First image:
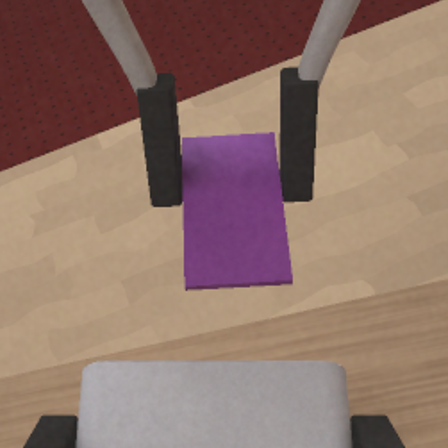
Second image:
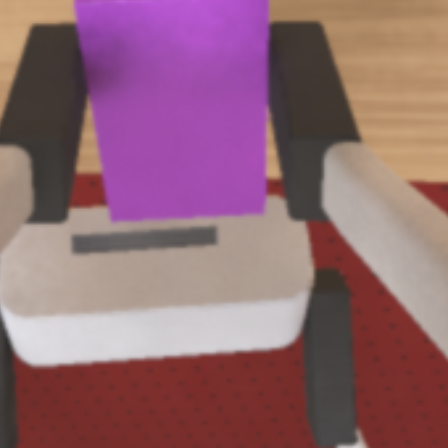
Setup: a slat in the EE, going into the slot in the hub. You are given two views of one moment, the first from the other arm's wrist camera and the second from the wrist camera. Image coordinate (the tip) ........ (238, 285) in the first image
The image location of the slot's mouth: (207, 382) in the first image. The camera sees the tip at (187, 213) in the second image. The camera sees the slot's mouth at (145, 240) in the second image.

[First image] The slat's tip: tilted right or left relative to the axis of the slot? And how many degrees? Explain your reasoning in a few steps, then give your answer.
Tip at (238, 285)
50 mm back along its center line: (229, 153)
If it were straight, that would be at (236, 139)
The difference has a component of 6.8 px left
At about 3.3 px/mm, that's 6.8 / 3.3 = 2.1 mm
Its rear end leans asin(2.1 / 50) = 2° that way, so its tip points right
Answer: Right, 2 degrees
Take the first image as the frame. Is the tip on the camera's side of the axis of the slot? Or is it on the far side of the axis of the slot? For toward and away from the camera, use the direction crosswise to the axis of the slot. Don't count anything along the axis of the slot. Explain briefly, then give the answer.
The first image: tip at (238, 285), slot at (207, 382)
The second image: tip at (187, 213), slot at (145, 240)
Let g be the gap along the axis, d the offset away from the first image's camera, and s the offset to the right in the first image
s ≈ 8.5 mm
In the first image it looks 25.9 mm out along the axis: 0.93 g - 0.36 d + 0.01 s = 25.9
In the second image it looks 4.0 mm out along the axis: 0.43 g + 0.9 d - 0.03 s = 4.0
Solving: g = 25.0 mm, d = -7.2 mm
Answer: Camera's side
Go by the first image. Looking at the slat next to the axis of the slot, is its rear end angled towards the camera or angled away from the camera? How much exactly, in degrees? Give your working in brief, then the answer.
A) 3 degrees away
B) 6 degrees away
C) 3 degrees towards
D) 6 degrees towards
Tip at (238, 285)
50 mm back along its center line: (229, 153)
If it were straight, that would be at (236, 139)
The difference has a component of 13.1 px away from the camera
At about 2.32 px/mm, that's 13.1 / 2.32 = 5.6 mm
Its rear end leans asin(5.6 / 50) = 6° that way, so its tip points towards the camera
Answer: B
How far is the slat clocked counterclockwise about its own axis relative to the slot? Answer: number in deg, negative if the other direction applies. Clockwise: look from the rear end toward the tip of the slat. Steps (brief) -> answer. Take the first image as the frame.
Across its tip, its midline runs from (184, 288) to (292, 282)
Matched to the slot, that would run from (184, 287) to (292, 283)
So it's rolled about 2° clockwise
Answer: -2
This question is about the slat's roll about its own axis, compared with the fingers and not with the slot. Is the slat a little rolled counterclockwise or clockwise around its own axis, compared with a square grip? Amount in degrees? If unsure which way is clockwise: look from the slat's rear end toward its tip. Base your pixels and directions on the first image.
Counterclockwise, 1 degree
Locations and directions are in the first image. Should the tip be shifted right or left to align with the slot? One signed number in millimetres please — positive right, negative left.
-8.5
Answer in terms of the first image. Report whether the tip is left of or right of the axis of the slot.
Right
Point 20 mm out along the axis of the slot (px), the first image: (207, 314)
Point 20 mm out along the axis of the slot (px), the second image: (142, 194)
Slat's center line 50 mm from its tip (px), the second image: (173, 27)
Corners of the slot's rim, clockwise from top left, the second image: (71, 235), (217, 225), (219, 244), (71, 254)
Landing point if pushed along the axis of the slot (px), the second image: (187, 270)
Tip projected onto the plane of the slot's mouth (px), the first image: (240, 372)
